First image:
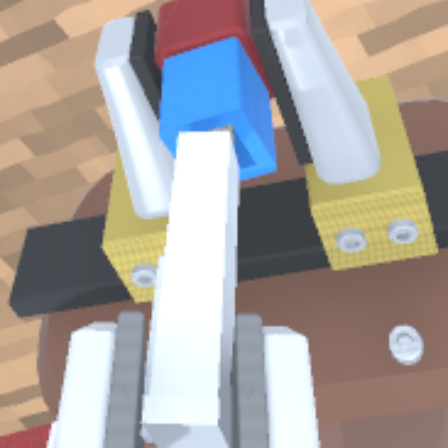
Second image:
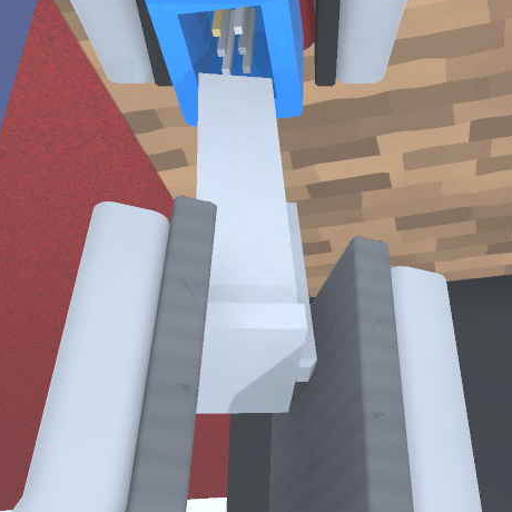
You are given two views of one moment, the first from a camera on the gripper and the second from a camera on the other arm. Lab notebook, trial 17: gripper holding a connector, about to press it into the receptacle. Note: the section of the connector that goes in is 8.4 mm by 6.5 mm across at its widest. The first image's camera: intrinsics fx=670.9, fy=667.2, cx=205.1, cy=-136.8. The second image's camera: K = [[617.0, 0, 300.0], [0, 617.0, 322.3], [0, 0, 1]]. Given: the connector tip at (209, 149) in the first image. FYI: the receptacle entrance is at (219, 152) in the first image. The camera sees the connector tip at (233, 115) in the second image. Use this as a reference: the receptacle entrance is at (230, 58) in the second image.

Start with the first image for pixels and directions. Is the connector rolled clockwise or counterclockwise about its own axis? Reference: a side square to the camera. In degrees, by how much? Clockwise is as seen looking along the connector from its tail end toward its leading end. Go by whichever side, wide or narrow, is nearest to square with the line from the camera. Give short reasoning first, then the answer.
Across its leading end, its midline runs from (184, 149) to (234, 148)
Square to the camera, that would run from (184, 146) to (234, 151)
So it's rolled about 12° counterclockwise
Answer: 12° counterclockwise
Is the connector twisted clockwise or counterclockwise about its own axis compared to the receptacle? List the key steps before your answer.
Across its leading end, its midline runs from (184, 149) to (234, 148)
Matched to the receptacle, that would run from (186, 153) to (233, 144)
So it's rolled about 15° clockwise
Answer: Clockwise
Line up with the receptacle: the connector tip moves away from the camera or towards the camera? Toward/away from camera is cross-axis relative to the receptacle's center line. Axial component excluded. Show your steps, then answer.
The first image: leading end at (209, 149), receptacle at (219, 152)
The second image: leading end at (233, 115), receptacle at (230, 58)
Let g be the gap along the axis, d the offset away from the first image's camera, and s the offset to the right in the first image
s ≈ -1.2 mm
In the first image it looks -0.4 mm out along the axis: 0.81 g + 0.59 d = -0.4
In the second image it looks 4.8 mm out along the axis: 0.55 g - 0.83 d - 0.07 s = 4.8
Solving: g = 2.5 mm, d = -4.1 mm
Answer: Away
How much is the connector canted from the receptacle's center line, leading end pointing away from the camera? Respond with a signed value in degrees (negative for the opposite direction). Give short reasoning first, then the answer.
If it were straight, the connector would be seen about 53° from end-on
It's seen about 59° from end-on
Its tail end leans 59 - 53 = 6° away from the camera, so its leading end points towards the camera
Answer: -6
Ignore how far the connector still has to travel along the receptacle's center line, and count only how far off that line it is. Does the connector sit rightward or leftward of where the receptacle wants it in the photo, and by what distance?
Leftward, 1.2 mm
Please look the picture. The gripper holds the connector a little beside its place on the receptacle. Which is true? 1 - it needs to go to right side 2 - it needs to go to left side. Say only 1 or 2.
1
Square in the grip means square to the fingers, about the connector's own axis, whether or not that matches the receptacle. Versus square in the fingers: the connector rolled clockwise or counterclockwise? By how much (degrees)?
11° counterclockwise
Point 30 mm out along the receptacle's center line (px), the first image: (225, 424)
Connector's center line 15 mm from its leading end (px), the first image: (200, 274)
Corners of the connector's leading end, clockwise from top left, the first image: (178, 130), (229, 129), (239, 166), (190, 167)
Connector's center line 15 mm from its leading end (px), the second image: (237, 223)
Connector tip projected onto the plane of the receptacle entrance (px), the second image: (234, 98)
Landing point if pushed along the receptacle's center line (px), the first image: (209, 132)
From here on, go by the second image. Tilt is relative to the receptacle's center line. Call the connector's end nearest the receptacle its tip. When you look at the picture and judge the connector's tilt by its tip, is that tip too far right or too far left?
The tip is too far left.
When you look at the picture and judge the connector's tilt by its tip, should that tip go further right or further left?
The tip should go further right.
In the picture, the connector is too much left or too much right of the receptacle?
Too much right
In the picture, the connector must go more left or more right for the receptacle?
More left
